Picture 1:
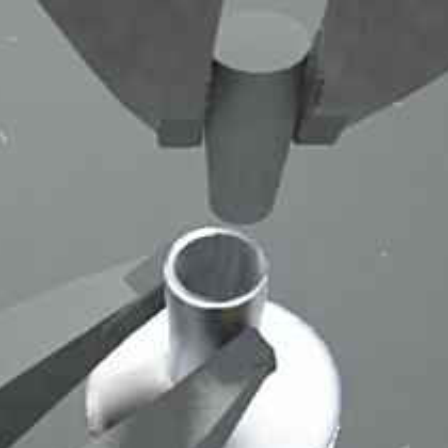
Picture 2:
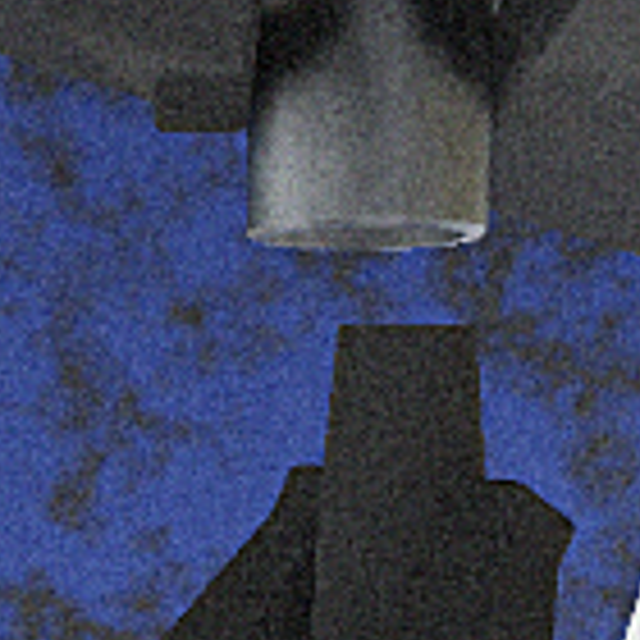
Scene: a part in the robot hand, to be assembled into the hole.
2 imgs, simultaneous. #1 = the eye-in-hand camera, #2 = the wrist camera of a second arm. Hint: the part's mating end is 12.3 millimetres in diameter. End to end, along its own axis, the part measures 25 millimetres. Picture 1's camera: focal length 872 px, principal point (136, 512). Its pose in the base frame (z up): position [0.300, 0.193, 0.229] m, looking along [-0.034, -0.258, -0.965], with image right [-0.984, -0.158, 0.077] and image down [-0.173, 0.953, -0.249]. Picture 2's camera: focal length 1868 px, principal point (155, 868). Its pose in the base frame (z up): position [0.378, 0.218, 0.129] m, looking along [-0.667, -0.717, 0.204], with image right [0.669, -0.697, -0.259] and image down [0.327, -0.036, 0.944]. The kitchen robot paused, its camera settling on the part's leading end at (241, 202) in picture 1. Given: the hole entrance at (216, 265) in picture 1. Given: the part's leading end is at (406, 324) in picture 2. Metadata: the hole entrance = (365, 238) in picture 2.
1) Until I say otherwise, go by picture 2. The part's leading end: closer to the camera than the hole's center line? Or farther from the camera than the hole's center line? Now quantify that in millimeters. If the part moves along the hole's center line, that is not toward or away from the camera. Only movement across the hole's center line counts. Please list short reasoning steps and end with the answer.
Picture 2: leading end at (406, 324), hole at (365, 238)
Picture 1: leading end at (241, 202), hole at (216, 265)
Let g be the gap along the axis, d the offset away from picture 2's camera, and s the offset to the right in picture 2
s ≈ 3.0 mm
In picture 2 it looks 5.9 mm out along the axis: 0.99 g + 0.1 d = 5.9
In picture 1 it looks 3.5 mm across the axis (right is positive): 0.71 d - 0.71 s = 3.5
Solving: g = 5.2 mm, d = 7.9 mm
So: farther, 7.9 mm
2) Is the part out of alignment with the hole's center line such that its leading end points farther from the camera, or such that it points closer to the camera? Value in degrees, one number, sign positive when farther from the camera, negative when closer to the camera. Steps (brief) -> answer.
If it were straight, the part would be seen about 87° from end-on
It's seen about 90° from end-on
Its tail end leans 90 - 87 = 3° farther from the camera, so its leading end points closer to the camera
So: -3
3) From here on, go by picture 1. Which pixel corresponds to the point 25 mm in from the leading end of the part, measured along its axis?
(257, 42)
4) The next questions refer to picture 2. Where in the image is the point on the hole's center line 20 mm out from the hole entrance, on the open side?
(358, 542)
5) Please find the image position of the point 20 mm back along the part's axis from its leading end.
(400, 605)
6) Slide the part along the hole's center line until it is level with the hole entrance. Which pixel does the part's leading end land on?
(408, 249)
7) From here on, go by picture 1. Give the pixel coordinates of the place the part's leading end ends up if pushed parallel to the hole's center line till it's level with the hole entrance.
(239, 227)
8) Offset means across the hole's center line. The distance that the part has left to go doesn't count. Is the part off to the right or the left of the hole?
It's off to the right.
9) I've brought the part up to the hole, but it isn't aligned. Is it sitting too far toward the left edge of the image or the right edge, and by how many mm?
The right edge, 3.4 mm
